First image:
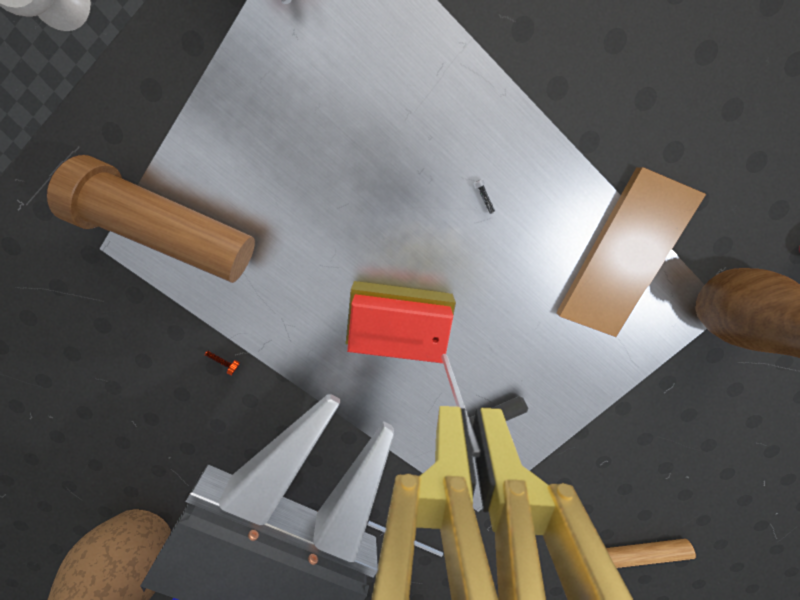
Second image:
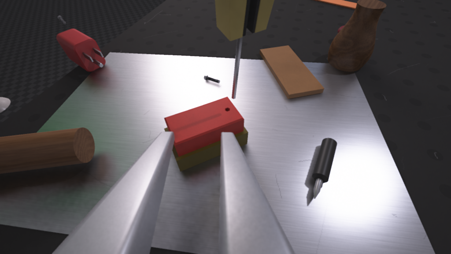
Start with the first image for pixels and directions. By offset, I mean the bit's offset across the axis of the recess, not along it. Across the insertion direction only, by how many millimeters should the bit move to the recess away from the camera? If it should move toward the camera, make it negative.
-4 mm
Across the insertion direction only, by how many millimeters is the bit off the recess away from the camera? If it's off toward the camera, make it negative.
+4 mm
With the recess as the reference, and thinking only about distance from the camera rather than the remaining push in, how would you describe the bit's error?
Further from the camera than the target
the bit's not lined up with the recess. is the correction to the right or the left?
to the left
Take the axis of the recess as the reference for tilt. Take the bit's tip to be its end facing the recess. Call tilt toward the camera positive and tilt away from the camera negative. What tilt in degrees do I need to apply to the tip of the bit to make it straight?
-3°
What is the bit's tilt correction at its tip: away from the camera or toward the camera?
The tip needs 3° away from the camera.
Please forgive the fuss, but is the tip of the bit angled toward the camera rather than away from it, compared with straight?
Yes
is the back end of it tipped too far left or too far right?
right
